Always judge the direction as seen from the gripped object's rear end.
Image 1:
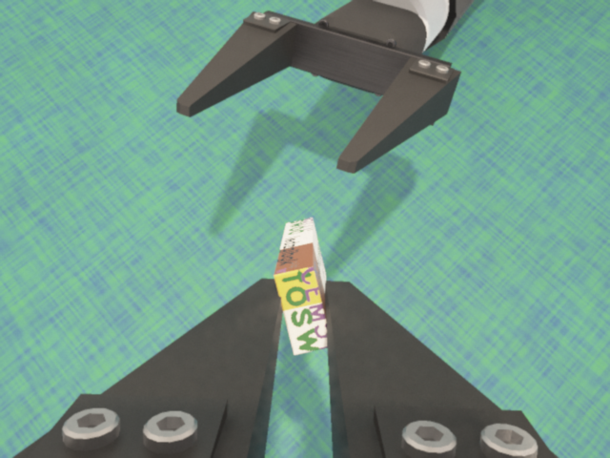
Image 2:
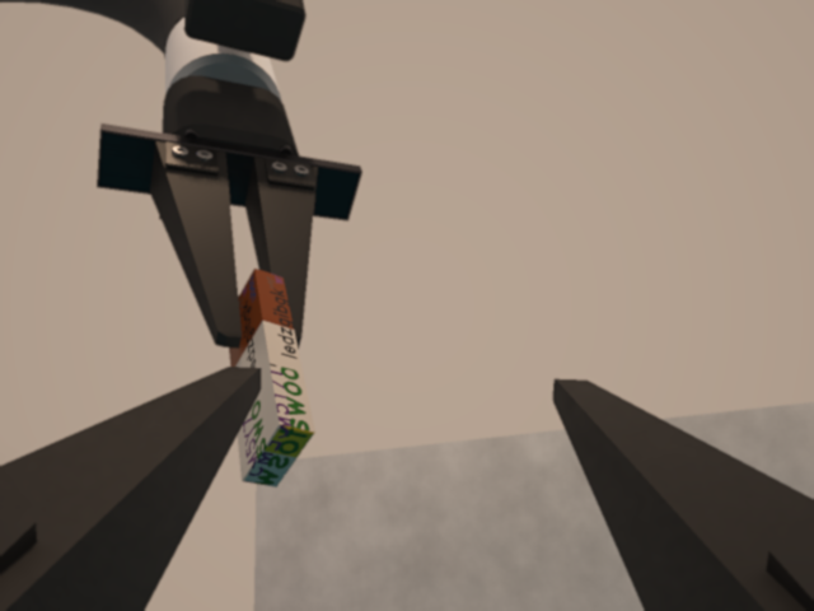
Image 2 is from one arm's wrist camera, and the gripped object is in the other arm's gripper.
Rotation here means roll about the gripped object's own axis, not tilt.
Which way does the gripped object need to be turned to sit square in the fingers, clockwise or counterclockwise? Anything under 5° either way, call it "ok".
Clockwise
